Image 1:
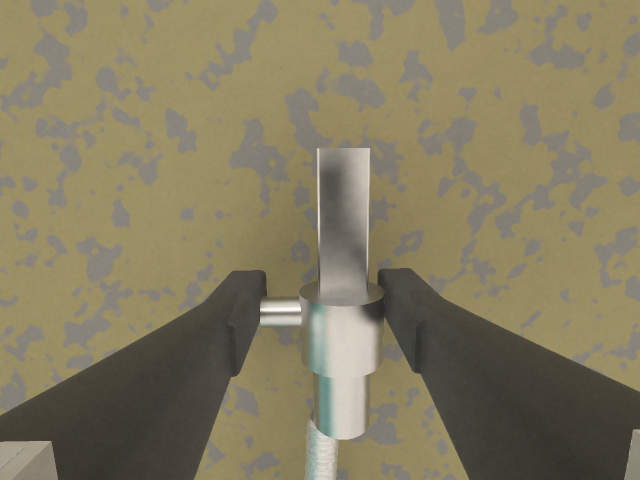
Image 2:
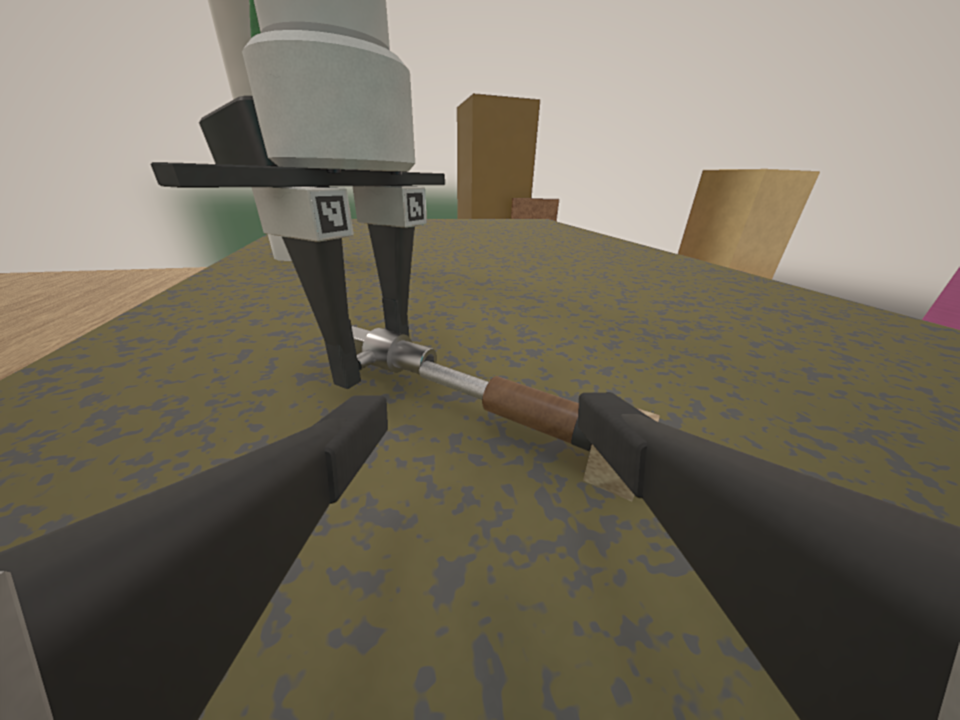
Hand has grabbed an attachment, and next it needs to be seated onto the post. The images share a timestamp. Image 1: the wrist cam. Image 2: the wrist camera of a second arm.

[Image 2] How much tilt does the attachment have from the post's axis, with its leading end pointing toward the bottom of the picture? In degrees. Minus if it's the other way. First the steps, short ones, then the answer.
Leading end at (429, 362)
50 mm back along its center line: (356, 340)
If it were straight, that would be at (360, 338)
The difference has a component of 3.3 px toward the bottom of the picture
At about 1.75 px/mm, that's 3.3 / 1.75 = 1.9 mm
Its tail end leans asin(1.9 / 50) = 2° that way, so its leading end points toward the top of the picture
Final answer: -2
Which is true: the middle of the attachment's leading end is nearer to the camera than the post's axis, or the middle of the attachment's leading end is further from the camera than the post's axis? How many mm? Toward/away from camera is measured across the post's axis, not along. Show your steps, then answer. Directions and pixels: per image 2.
Image 2: leading end at (429, 362), post at (424, 368)
Image 1: leading end at (341, 419), post at (323, 416)
Let g be the gap along the axis, d the offset away from image 2's camera, and s the offset downward in image 2
s ≈ -3.9 mm
In image 2 it looks -1.1 mm out along the axis: 0.82 g - 0.58 d - 0.01 s = -1.1
In image 1 it looks -0.2 mm out along the axis: 0.79 g + 0.4 d + 0.47 s = -0.2
Solving: g = 0.6 mm, d = 2.8 mm
Final answer: Further, 2.8 mm
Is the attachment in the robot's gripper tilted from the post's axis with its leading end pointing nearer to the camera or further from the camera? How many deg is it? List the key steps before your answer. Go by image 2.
Leading end at (429, 362)
50 mm back along its center line: (356, 340)
If it were straight, that would be at (360, 338)
The difference has a component of 3.2 px nearer to the camera
At about 1.35 px/mm, that's 3.2 / 1.35 = 2.4 mm
Its tail end leans asin(2.4 / 50) = 3° that way, so its leading end points further from the camera
Final answer: Further, 3 degrees
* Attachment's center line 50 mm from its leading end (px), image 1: (341, 230)
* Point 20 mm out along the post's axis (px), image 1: (327, 347)
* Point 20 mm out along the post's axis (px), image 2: (394, 358)
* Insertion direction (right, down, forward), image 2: [0.85, 0.27, -0.45]
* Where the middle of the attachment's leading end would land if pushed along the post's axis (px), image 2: (429, 362)
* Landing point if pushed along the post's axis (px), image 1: (341, 421)
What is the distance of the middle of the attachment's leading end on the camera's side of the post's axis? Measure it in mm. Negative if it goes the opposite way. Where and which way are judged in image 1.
1.0
